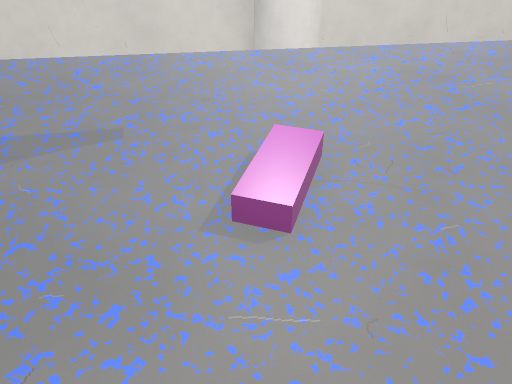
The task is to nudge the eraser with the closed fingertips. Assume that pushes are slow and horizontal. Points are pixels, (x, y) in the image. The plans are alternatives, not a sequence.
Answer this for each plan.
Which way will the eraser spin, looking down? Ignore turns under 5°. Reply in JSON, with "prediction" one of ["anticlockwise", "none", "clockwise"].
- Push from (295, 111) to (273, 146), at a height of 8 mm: {"prediction": "anticlockwise"}
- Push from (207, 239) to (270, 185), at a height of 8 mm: {"prediction": "none"}
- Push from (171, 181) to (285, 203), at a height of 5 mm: {"prediction": "anticlockwise"}
